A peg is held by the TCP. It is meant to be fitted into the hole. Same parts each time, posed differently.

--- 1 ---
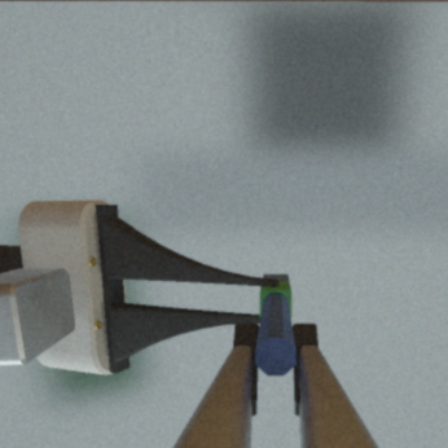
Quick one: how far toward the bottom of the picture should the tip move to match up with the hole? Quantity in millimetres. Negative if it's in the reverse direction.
0.0
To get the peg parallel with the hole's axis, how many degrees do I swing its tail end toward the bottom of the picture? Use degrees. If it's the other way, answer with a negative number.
0
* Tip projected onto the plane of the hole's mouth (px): [275, 305]

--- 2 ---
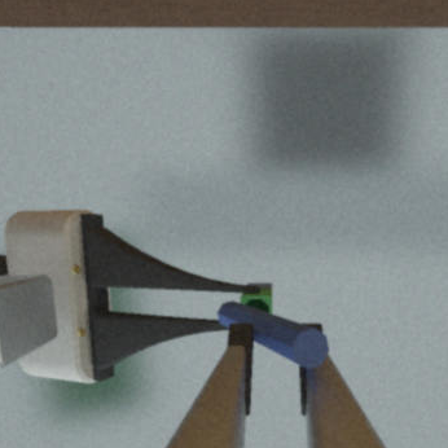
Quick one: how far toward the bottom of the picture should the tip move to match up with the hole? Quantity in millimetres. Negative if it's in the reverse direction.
-0.4
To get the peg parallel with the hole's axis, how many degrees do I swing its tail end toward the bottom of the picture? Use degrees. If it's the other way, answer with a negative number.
2
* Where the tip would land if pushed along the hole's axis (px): [231, 312]

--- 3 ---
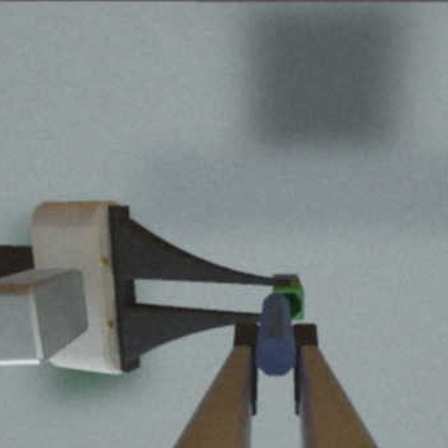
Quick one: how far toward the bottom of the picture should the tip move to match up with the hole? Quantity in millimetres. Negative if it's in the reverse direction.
0.2
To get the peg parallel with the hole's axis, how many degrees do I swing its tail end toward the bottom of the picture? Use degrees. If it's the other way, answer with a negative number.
0
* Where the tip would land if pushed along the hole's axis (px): [275, 304]
